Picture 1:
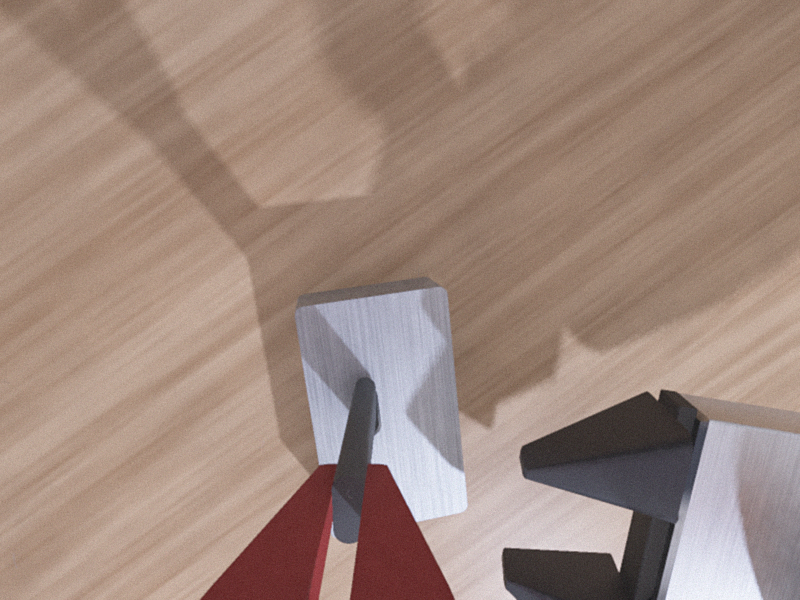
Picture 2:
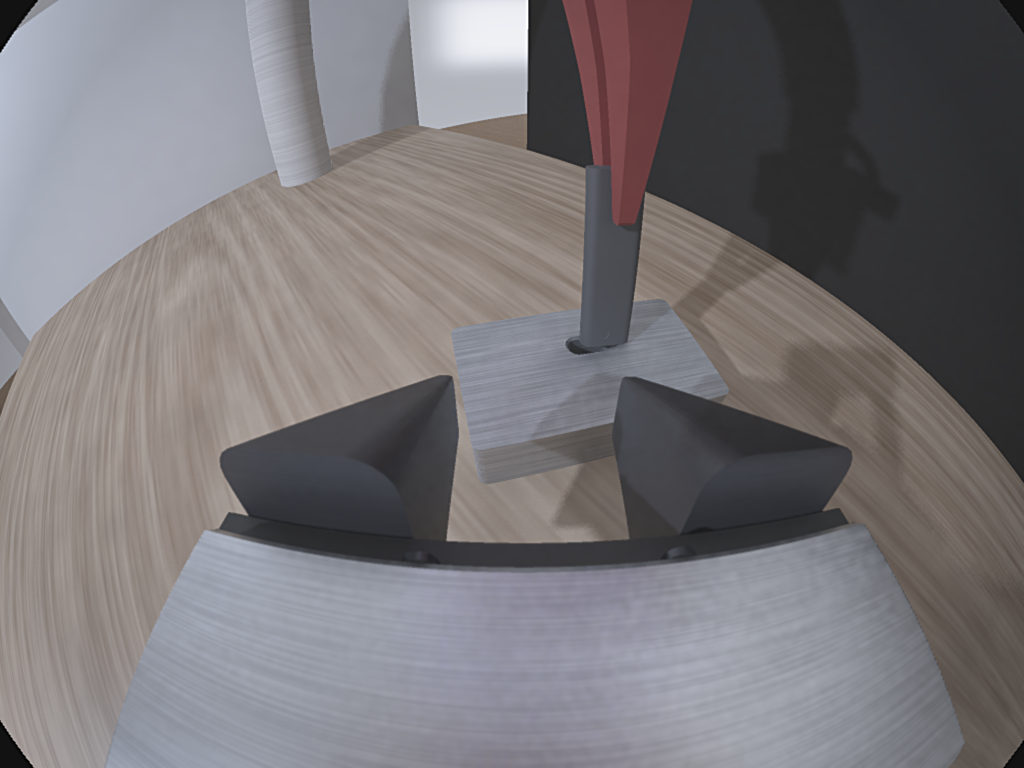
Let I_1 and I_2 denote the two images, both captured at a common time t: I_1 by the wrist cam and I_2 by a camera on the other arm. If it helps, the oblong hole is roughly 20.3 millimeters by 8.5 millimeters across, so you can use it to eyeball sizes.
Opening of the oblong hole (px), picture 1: (366,411)
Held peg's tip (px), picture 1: (365,401)
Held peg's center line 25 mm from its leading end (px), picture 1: (360,432)
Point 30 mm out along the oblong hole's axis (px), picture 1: (375,448)
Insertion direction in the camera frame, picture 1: [-0.16, -0.20, 0.97]
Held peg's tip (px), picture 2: (603,339)
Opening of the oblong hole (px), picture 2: (592,343)
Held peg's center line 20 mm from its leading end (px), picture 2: (608,294)
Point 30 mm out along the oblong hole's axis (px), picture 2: (604,280)
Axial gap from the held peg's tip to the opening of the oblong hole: 1 mm
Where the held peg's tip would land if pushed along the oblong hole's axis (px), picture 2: (603,341)
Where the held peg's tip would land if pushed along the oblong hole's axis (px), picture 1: (365,400)
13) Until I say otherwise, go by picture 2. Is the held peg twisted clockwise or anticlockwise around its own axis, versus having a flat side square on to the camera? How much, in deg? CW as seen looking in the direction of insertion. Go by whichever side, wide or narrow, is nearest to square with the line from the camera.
21° anticlockwise
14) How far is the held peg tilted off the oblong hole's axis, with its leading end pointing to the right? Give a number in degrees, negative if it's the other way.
5
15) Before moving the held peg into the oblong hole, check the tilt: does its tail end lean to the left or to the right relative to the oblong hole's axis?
Left
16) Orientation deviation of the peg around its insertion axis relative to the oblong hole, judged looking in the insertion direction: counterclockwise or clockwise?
clockwise
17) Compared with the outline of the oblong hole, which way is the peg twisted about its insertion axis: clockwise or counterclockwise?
It's twisted clockwise.
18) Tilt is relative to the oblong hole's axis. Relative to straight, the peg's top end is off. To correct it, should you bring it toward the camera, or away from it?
toward
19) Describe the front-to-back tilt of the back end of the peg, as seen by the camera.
Leaning away from the camera
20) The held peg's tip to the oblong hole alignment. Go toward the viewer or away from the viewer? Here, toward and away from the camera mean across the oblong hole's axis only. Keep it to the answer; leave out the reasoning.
Toward
